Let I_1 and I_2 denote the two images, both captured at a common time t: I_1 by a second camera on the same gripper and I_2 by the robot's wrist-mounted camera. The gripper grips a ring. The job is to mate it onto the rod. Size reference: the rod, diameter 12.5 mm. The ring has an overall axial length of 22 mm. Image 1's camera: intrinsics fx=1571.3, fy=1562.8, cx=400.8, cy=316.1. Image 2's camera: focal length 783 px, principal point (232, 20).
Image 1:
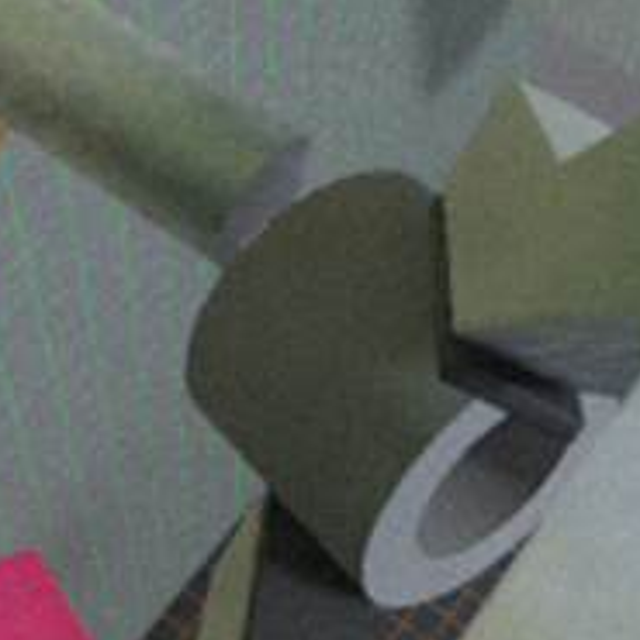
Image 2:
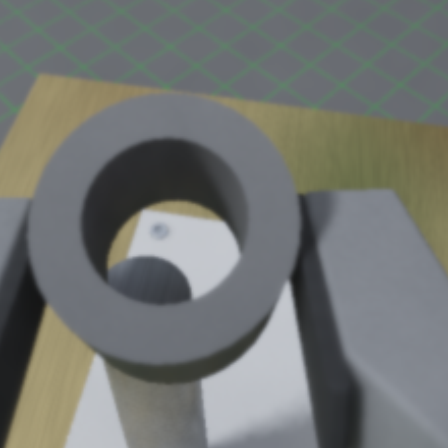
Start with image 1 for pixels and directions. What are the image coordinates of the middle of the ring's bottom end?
(314, 299)
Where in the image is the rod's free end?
(265, 203)
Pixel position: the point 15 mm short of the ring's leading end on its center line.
(438, 420)
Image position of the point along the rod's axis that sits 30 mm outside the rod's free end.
(588, 414)
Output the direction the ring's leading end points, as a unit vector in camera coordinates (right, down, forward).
[-0.64, -0.60, 0.48]
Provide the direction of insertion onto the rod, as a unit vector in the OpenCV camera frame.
[-0.82, -0.54, 0.20]
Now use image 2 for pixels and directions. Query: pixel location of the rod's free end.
(141, 300)
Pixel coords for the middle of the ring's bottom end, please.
(174, 266)
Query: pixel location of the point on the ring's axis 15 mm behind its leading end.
(168, 234)
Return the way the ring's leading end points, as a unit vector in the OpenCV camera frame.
[-0.03, 0.49, 0.87]
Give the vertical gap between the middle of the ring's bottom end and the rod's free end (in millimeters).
7.2
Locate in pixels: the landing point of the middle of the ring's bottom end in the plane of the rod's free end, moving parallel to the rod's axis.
(178, 298)
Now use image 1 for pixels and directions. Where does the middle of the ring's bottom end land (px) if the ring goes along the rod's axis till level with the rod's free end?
(241, 250)
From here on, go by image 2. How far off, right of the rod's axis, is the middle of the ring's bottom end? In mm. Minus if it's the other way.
4.5
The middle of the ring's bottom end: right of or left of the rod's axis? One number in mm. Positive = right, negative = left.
4.5
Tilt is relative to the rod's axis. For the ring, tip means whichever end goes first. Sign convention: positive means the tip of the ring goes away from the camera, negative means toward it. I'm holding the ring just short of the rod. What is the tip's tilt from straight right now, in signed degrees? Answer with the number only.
20
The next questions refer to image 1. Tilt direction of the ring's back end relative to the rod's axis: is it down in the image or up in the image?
Down
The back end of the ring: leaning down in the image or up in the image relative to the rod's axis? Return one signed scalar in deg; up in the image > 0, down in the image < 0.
-9
